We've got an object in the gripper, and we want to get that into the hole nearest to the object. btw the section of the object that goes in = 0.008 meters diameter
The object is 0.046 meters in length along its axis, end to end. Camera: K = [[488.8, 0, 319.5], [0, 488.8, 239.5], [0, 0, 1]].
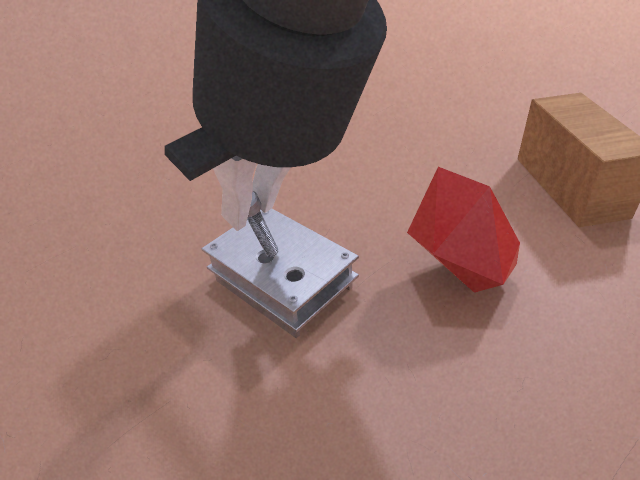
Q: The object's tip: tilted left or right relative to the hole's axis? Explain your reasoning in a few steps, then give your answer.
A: Tip at (272, 251)
30 mm back along its center line: (255, 218)
If it were straight, that would be at (265, 209)
The difference has a component of 10.9 px left
At about 1.92 px/mm, that's 10.9 / 1.92 = 5.7 mm
Its upper end leans asin(5.7 / 30) = 11° that way, so its tip points right
Answer: Right

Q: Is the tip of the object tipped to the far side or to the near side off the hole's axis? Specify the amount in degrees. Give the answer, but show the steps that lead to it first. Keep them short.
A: If it were straight, the object would be seen about 48° from end-on
It's seen about 39° from end-on
Its upper end leans 48 - 39 = 9° to the near side, so its tip points to the far side
Answer: 9 deg to the far side
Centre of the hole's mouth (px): (265, 256)
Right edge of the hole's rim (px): (273, 254)
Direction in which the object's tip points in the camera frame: [0.21, 0.58, 0.78]
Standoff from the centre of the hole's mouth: 3.6 mm
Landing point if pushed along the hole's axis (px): (272, 256)
